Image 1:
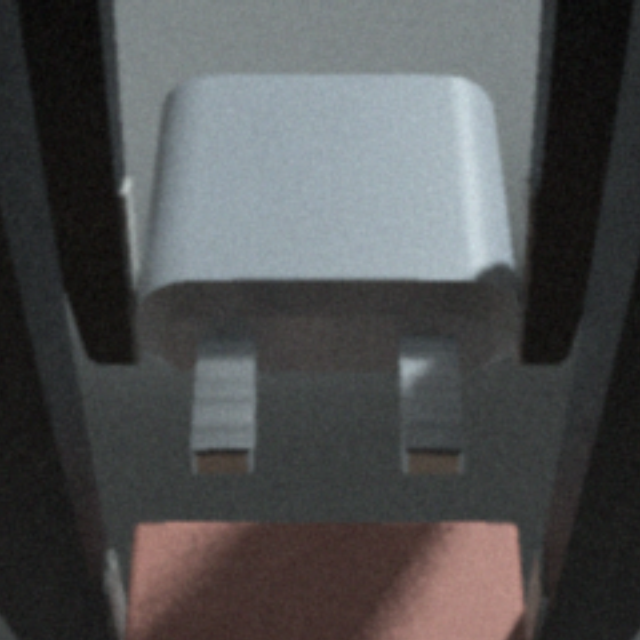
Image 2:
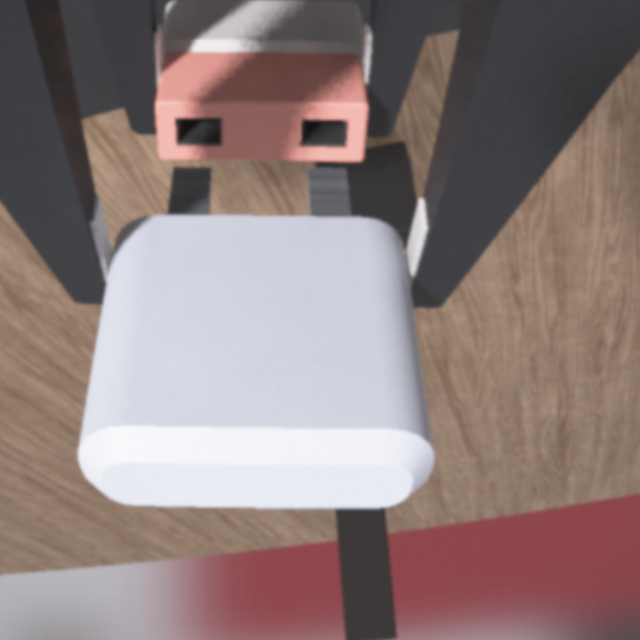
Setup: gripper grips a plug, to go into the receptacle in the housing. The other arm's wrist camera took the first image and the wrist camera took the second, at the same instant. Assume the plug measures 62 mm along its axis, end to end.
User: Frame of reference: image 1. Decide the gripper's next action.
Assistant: It's lined up and straight, so push it straight in.

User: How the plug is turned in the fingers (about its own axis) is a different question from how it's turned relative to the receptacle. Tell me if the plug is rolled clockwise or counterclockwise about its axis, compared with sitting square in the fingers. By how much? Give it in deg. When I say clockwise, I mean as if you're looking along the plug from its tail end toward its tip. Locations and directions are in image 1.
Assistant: 0°
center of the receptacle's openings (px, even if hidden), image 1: (325, 557)
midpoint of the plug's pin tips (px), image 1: (327, 463)
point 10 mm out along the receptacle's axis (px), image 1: (325, 478)
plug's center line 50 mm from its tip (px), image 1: (327, 160)
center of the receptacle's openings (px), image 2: (261, 132)
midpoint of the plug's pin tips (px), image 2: (259, 175)
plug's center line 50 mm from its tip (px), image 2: (257, 410)
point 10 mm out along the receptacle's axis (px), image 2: (261, 165)
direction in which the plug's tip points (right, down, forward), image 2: [0.00, -0.72, 0.69]
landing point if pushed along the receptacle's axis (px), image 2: (260, 134)
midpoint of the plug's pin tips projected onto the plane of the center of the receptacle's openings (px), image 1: (327, 559)
